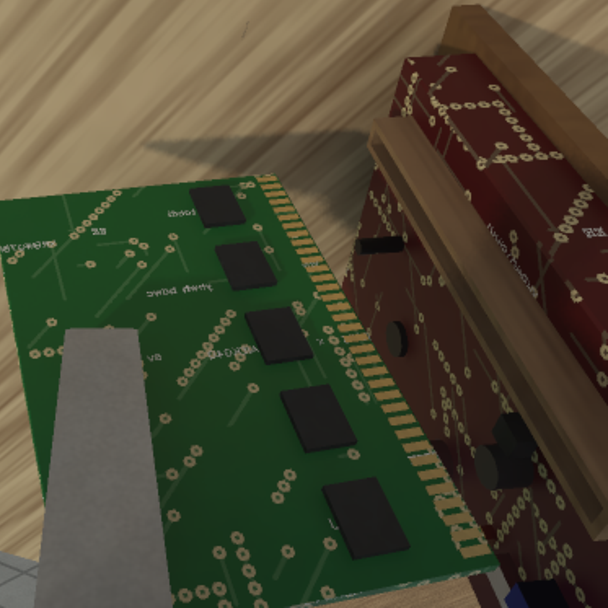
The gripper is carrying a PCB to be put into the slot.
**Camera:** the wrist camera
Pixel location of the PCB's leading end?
[363, 330]
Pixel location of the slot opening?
[459, 283]
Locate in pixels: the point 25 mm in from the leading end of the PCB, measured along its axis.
[201, 353]
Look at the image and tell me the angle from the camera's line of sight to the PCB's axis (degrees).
62.3
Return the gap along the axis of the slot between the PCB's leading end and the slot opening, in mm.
14.5
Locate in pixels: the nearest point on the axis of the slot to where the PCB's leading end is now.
[363, 291]
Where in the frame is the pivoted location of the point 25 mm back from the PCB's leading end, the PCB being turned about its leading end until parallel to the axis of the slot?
[195, 344]
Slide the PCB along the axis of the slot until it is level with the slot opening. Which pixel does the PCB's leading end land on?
[459, 323]
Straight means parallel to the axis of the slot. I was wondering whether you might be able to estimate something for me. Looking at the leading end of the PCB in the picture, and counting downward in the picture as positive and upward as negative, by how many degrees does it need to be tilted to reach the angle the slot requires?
+2.8°
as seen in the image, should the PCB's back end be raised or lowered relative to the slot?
it should be raised.
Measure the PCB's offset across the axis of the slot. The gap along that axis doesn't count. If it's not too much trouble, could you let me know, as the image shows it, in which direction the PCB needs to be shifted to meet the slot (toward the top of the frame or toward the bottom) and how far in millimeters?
Toward the top of the frame, 5.7 mm
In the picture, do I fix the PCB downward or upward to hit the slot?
Fix it upward in the picture.
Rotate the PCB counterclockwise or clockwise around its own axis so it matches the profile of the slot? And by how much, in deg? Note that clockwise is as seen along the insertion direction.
1.4 degrees counterclockwise
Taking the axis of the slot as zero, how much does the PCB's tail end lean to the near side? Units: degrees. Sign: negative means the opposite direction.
6.8
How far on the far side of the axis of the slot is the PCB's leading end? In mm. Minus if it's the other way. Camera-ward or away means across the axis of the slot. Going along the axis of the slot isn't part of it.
1.8
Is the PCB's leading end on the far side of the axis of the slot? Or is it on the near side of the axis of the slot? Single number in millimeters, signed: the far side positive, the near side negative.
1.8
